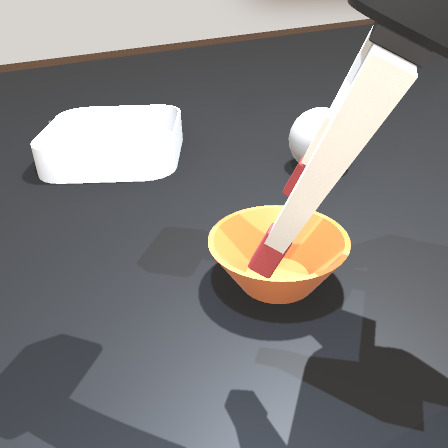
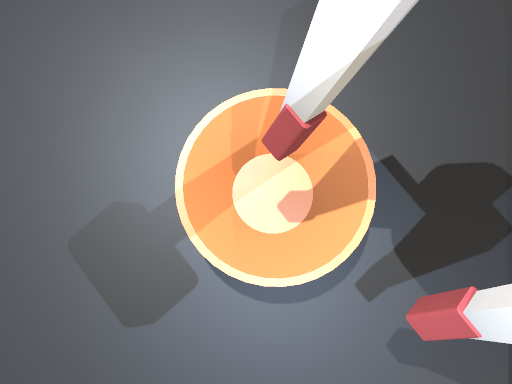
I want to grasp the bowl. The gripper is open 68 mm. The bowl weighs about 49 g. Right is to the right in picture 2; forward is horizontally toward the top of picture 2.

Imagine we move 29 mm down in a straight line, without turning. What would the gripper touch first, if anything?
Nothing
